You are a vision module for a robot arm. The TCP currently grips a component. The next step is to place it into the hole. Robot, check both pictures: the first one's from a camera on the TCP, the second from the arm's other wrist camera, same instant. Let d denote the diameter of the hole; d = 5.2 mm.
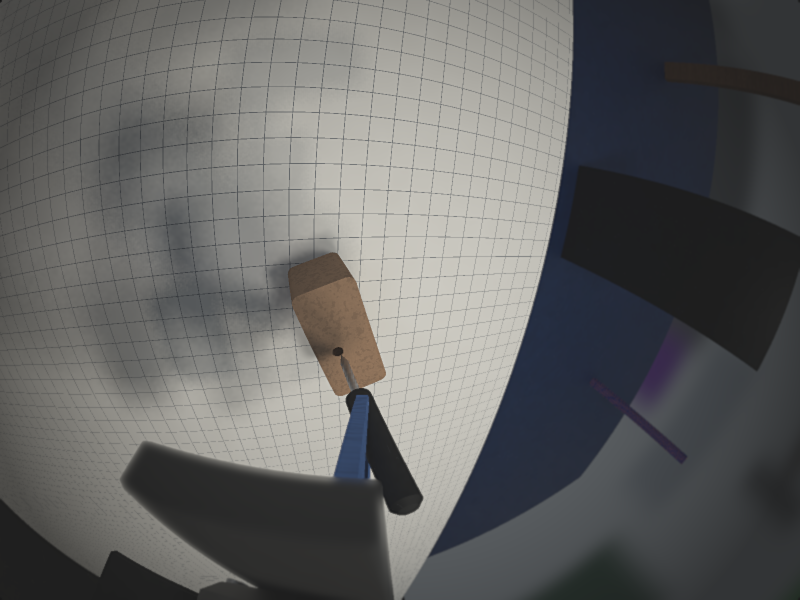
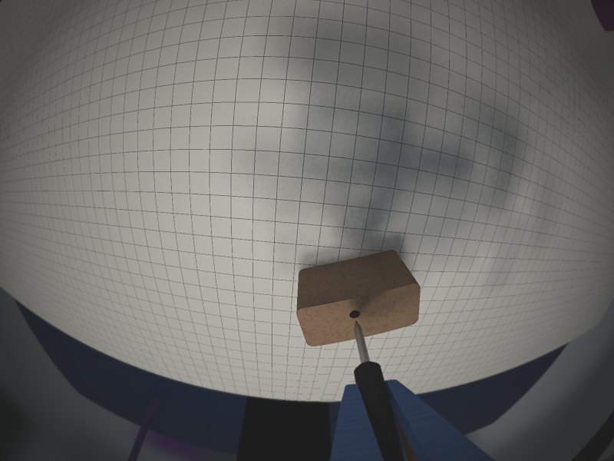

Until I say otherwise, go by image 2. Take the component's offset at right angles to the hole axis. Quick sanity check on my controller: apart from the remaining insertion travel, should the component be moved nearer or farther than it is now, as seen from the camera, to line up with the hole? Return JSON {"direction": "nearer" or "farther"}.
{"direction": "nearer"}
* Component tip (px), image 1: [341, 355]
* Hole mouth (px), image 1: [338, 352]
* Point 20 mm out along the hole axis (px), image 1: [348, 378]
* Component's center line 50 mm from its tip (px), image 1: [374, 435]
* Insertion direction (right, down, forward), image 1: [-0.37, -0.42, 0.83]
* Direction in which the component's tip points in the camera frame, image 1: [-0.37, -0.42, 0.83]
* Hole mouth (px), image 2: [354, 314]
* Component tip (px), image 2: [355, 320]
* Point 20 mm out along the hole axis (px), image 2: [362, 344]
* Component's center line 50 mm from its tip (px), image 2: [376, 412]
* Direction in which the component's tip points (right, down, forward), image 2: [0.00, -0.37, 0.93]
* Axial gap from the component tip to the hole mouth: 3.4 mm
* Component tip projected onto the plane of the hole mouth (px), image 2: [354, 316]
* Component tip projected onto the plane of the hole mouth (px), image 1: [340, 351]
